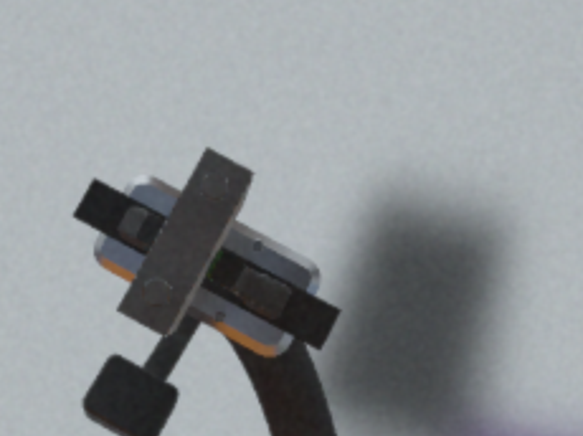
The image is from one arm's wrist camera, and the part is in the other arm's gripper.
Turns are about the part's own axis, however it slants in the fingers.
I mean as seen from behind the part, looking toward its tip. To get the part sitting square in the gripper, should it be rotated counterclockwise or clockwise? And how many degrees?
0°
